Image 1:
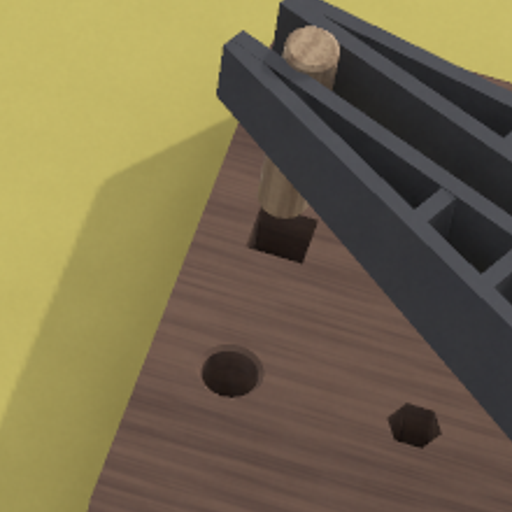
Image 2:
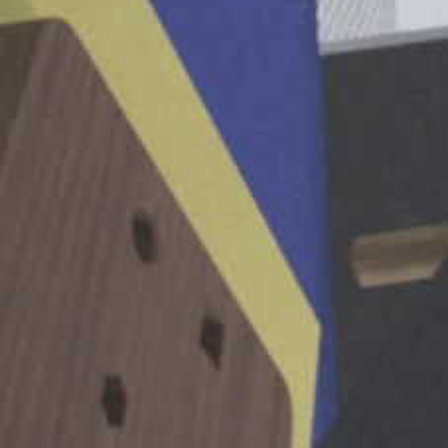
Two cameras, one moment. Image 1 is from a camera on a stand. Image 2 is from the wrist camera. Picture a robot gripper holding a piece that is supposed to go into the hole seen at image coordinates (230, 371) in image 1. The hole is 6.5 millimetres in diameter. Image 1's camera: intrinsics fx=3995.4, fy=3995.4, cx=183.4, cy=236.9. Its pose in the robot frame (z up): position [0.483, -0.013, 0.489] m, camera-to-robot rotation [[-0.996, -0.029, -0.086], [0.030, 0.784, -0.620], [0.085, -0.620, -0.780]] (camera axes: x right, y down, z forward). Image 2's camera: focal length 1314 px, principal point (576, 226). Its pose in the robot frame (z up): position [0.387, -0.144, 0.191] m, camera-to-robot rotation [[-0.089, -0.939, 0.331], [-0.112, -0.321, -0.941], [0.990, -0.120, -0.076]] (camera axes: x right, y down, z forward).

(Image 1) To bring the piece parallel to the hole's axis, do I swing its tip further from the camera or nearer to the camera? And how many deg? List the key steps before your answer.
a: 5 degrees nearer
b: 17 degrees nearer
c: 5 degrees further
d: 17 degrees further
Tip at (283, 198)
20 mm back along its center line: (303, 92)
If it were straight, that would be at (303, 78)
The difference has a component of 13.6 px nearer to the camera
At about 7.22 px/mm, that's 13.6 / 7.22 = 1.9 mm
Its back end leans asin(1.9 / 20) = 5° that way, so its tip points further from the camera
Answer: a
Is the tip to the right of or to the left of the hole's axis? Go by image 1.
right
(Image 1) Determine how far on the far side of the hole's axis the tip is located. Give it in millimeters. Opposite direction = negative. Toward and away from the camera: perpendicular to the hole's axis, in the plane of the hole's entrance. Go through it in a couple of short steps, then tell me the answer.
Image 1: tip at (283, 198), hole at (230, 371)
Image 2: tip at (358, 262), hole at (146, 234)
Let g be the gap along the axis, d the offset away from image 1's camera, and s the offset to the right in image 1
s ≈ 2.7 mm
In image 1 it looks 19.4 mm out along the axis: 0.6 g + 0.8 d = 19.4
In image 2 it looks 22.4 mm out along the axis: 0.92 g + 0.33 d - 0.2 s = 22.4
Solving: g = 22.2 mm, d = 7.6 mm
Answer: 7.6
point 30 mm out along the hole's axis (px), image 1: (257, 202)
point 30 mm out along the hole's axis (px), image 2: (409, 201)
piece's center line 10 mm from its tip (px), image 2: (441, 249)
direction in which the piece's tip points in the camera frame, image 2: [-0.97, 0.15, 0.17]
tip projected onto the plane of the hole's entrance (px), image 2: (171, 285)
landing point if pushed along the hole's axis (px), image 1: (262, 321)
